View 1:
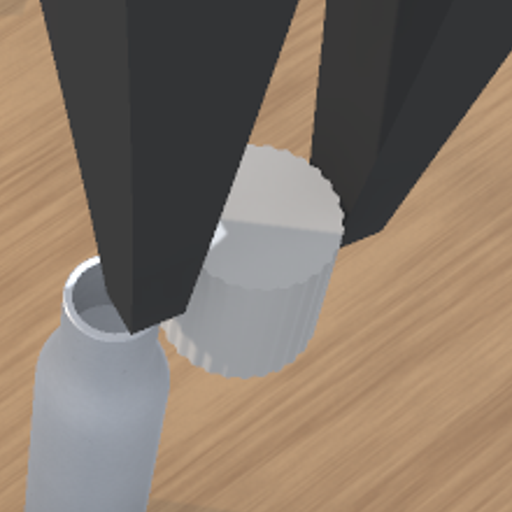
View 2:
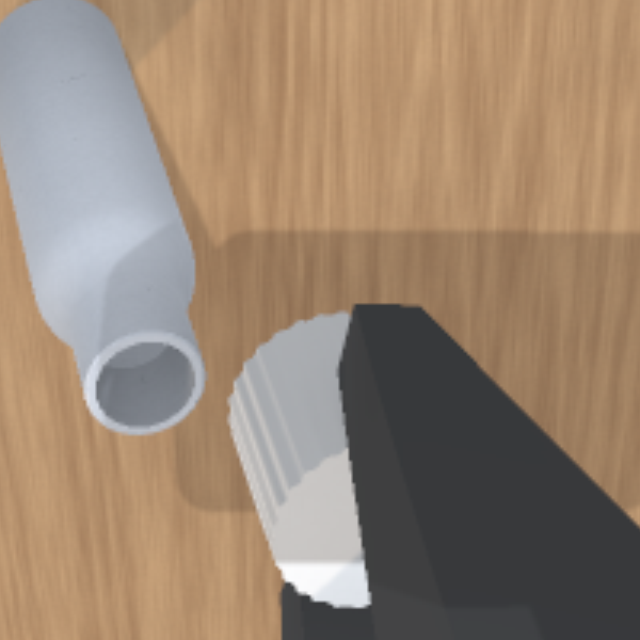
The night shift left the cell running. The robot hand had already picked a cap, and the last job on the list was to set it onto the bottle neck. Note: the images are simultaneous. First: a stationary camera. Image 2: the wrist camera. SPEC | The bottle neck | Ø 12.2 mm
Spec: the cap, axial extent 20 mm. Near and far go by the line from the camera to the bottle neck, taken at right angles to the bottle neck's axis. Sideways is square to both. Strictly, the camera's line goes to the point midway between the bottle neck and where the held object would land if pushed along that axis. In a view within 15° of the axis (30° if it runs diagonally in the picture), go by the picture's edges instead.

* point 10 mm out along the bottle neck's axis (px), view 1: (119, 255)
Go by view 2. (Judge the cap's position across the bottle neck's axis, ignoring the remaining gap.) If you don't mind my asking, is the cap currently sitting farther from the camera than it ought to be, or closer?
closer
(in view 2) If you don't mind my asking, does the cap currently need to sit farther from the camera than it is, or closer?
farther
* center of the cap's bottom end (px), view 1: (236, 307)
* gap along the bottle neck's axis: 14 mm
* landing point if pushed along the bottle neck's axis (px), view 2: (294, 320)
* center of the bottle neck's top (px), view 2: (145, 385)
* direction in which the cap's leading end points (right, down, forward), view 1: [-0.03, 0.53, 0.85]
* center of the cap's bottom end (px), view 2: (325, 397)
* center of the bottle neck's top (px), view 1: (113, 296)
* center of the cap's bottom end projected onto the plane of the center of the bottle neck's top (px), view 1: (223, 363)
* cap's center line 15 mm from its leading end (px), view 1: (252, 240)
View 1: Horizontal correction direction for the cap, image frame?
left
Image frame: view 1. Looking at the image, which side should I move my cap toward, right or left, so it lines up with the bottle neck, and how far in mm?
Left, 14 mm
